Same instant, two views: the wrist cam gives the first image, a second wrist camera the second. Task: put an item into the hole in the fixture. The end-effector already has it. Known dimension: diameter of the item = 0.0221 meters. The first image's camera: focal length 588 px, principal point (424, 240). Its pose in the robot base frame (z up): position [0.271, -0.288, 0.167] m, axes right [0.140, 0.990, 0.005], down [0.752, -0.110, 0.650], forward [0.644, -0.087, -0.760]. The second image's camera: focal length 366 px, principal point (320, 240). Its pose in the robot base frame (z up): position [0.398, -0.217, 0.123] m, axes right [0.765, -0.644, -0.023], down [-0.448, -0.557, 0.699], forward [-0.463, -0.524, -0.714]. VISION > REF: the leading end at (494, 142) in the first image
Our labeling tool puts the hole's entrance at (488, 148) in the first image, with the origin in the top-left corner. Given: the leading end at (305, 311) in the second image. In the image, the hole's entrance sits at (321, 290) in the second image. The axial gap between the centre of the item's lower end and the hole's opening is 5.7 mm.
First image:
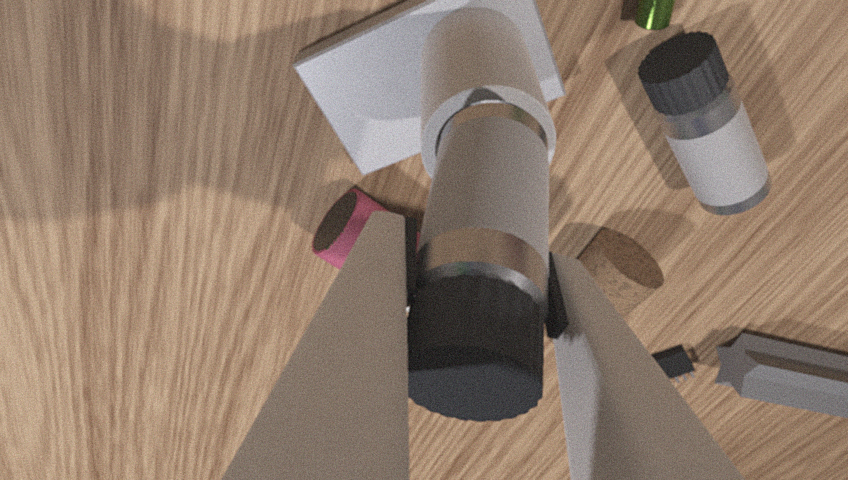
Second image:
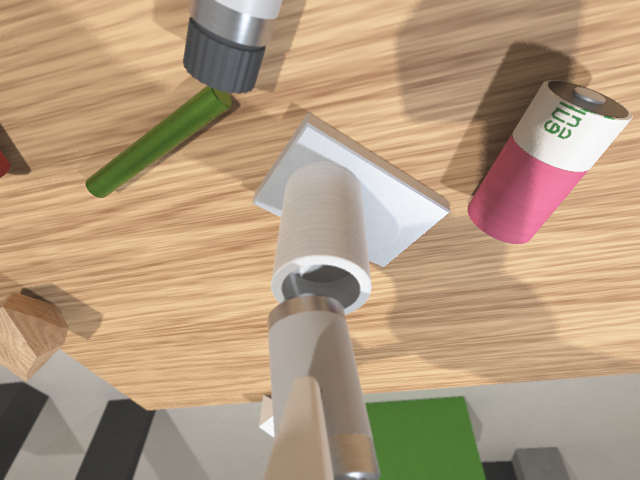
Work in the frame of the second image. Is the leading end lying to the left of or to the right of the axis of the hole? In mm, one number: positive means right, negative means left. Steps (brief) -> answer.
Leading end at (305, 311), hole at (321, 290)
Gap along the axis ≈ 5.7 mm
Pushed straight in, it lands at (306, 295)
Its miss has a component of 14.6 px left
Scale that way ≈ 3.35 px/mm
Offset = 14.6 / 3.35 = 4.4 mm
So: -4.4
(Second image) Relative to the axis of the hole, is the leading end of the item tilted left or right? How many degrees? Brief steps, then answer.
Leading end at (305, 311)
10 mm back along its center line: (309, 342)
If it were straight, that would be at (303, 341)
The difference has a component of 6.4 px right
At about 3.69 px/mm, that's 6.4 / 3.69 = 1.7 mm
Its back end leans asin(1.7 / 10) = 10° that way, so its leading end points left
So: 10° left
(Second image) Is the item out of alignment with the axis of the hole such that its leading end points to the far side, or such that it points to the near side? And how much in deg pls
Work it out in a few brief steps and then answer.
If it were straight, the item would be seen about 55° from end-on
It's seen about 59° from end-on
Its back end leans 59 - 55 = 4° to the far side, so its leading end points to the near side
So: 4° to the near side
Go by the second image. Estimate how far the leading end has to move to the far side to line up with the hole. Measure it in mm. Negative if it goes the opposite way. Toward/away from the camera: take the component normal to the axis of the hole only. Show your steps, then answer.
The second image: leading end at (305, 311), hole at (321, 290)
The first image: leading end at (494, 142), hole at (488, 148)
Let g be the gap along the axis, d the offset away from the second image's camera, and s the offset to the right in the second image
s ≈ -4.4 mm
In the second image it looks 6.0 mm out along the axis: 0.79 g + 0.61 d + 0.02 s = 6.0
In the first image it looks -1.0 mm out along the axis: 0.53 g - 0.61 d + 0.58 s = -1.0
Solving: g = 5.8 mm, d = 2.5 mm
So: -2.5
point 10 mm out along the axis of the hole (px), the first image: (492, 174)
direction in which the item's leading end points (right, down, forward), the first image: [0.15, -0.72, 0.68]
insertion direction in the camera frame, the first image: [-0.01, -0.65, 0.76]
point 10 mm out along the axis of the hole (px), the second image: (320, 319)
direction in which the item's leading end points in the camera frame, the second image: [-0.15, -0.74, 0.66]
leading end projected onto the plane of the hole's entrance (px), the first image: (491, 128)
